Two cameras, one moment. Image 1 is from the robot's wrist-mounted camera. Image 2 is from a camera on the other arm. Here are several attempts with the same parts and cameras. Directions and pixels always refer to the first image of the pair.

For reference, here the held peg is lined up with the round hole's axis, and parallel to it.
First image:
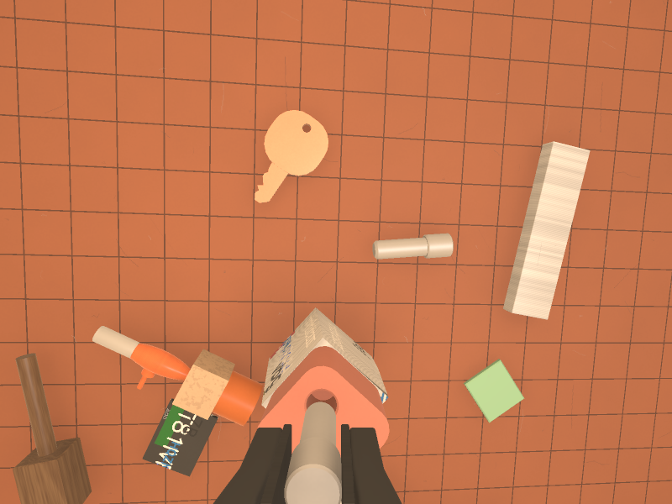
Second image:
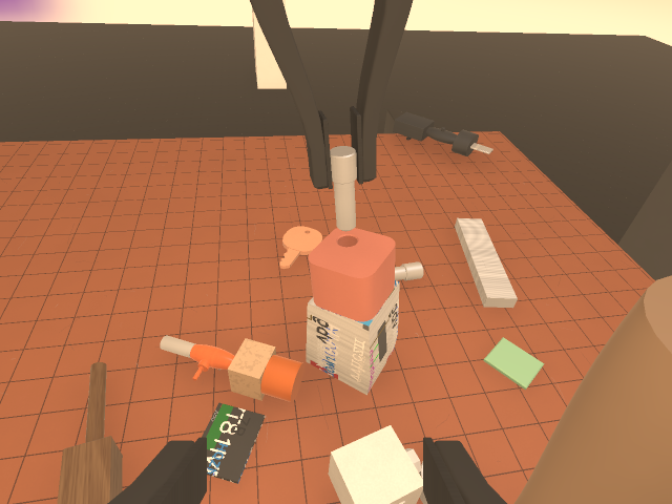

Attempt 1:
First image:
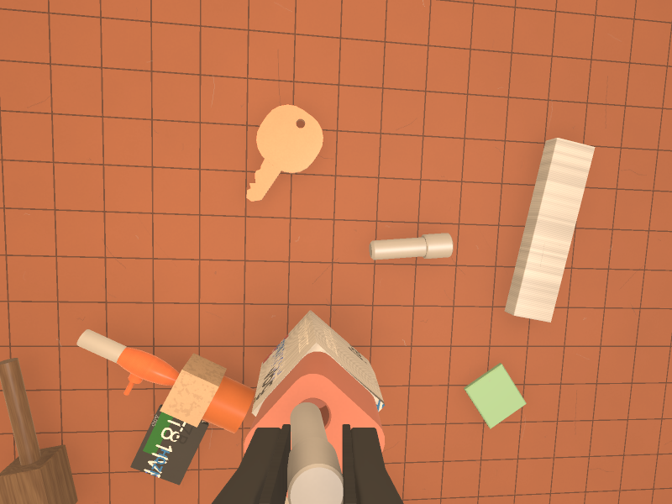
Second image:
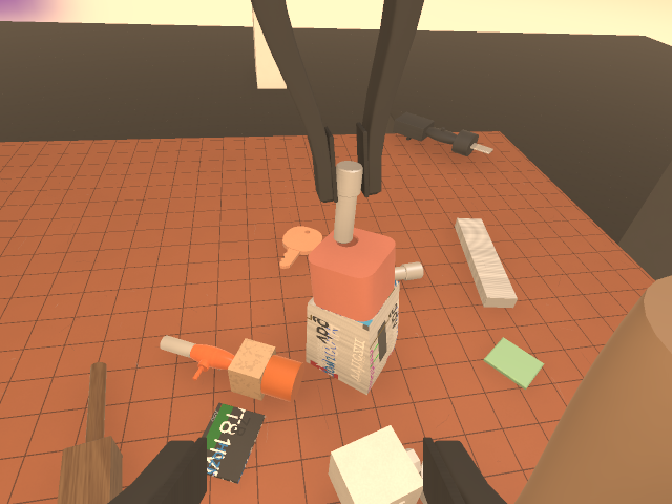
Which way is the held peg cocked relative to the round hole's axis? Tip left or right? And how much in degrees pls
Left, 8°
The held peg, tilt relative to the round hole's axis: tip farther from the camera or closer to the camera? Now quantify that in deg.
Farther, 1°
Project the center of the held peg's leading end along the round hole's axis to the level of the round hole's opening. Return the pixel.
(305, 415)
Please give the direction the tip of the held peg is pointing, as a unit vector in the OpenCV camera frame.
[-0.14, 0.00, 0.99]
